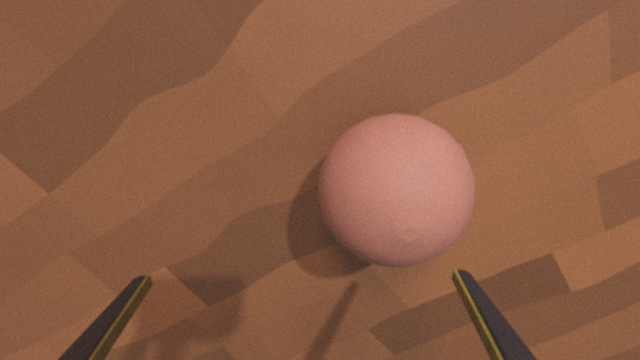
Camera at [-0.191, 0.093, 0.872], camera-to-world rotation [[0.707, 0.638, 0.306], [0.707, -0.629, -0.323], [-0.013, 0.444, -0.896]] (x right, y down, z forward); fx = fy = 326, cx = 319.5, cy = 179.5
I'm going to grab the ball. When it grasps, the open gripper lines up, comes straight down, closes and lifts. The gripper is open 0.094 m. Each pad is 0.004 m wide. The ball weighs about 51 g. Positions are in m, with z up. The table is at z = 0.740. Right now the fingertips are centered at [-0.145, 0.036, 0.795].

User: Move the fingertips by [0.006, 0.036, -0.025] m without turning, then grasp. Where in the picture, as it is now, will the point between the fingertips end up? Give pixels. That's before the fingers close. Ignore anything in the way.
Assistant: [389, 180]

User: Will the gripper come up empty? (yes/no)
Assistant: no

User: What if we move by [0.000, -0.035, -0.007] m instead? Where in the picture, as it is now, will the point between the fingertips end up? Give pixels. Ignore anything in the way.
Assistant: [236, 313]

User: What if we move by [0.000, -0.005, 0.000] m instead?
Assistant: [288, 285]

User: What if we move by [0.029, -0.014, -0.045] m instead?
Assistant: [329, 259]

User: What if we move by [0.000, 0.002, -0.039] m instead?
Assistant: [309, 208]

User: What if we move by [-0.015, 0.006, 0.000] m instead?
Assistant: [279, 237]
